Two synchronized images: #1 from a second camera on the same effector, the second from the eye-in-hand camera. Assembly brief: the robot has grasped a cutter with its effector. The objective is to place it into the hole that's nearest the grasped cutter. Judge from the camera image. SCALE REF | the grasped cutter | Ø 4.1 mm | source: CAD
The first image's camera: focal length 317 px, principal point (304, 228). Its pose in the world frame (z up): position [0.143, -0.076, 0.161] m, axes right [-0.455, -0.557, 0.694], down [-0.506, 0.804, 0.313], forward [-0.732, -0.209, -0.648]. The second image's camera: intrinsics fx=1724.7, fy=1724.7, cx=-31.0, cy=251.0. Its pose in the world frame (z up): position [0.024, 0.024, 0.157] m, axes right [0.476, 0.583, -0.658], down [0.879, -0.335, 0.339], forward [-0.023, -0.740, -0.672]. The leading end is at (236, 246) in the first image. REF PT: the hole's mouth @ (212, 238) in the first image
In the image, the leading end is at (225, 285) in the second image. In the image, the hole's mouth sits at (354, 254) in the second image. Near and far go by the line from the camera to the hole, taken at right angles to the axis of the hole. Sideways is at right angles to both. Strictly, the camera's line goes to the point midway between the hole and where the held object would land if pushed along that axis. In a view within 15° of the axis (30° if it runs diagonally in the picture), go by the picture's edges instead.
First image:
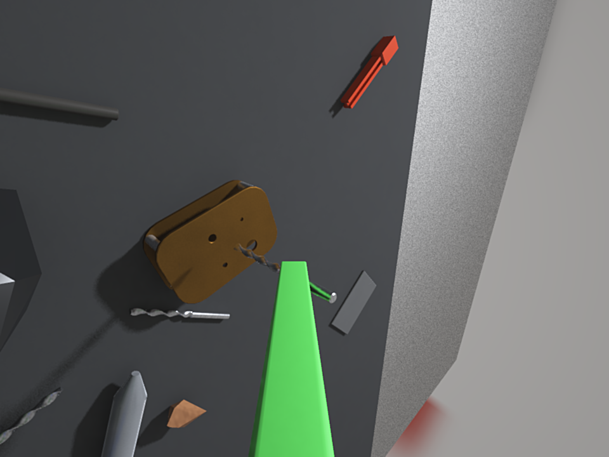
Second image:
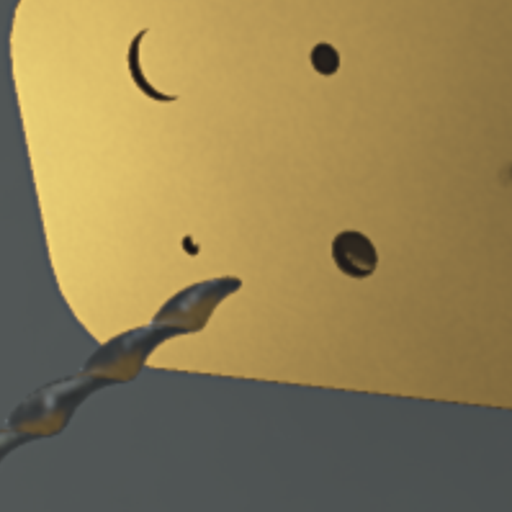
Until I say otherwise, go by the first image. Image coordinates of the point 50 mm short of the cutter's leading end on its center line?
(304, 282)
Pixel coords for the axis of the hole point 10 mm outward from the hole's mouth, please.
(222, 244)
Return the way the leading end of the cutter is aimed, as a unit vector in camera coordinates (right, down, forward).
[-0.70, -0.26, 0.67]
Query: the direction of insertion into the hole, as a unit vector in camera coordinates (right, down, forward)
[-0.69, -0.31, 0.65]
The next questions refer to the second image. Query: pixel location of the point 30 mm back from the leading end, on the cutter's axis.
(20, 431)
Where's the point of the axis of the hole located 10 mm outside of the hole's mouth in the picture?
(300, 290)
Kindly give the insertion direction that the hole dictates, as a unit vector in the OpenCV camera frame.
[0.66, -0.34, 0.67]
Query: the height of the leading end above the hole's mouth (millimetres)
15 mm
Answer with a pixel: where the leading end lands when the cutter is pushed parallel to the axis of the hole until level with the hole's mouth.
(310, 232)
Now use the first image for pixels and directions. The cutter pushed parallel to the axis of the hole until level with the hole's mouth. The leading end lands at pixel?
(221, 236)
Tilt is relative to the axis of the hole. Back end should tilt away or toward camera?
away
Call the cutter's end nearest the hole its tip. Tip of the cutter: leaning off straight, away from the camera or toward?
Away
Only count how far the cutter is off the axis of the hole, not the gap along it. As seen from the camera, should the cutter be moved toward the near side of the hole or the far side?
near
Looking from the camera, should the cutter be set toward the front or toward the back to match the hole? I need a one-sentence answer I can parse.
It should be set toward the front.
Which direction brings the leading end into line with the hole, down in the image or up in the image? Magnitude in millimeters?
Down, 3 mm
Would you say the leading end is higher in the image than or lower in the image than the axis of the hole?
Higher
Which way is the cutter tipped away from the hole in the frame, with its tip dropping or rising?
dropping
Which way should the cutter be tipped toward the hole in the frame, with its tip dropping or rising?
rising
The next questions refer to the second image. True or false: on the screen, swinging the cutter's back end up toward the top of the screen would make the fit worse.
False
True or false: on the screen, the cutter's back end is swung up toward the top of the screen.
False
